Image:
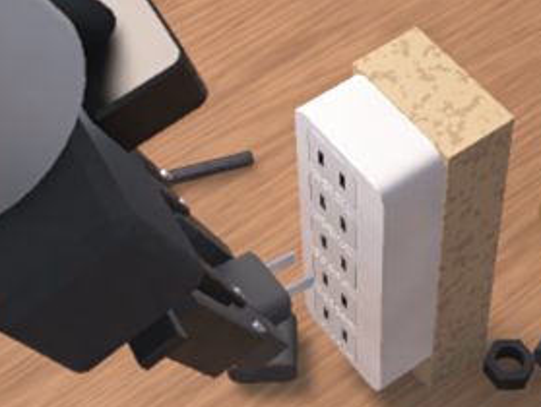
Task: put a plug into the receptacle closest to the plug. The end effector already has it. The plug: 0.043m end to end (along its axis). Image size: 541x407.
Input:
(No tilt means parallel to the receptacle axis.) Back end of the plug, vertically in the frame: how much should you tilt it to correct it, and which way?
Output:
5°, down
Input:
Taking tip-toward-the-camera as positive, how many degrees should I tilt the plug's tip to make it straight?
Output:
9 degrees
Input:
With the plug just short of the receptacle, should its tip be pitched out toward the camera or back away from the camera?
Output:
Out toward the camera
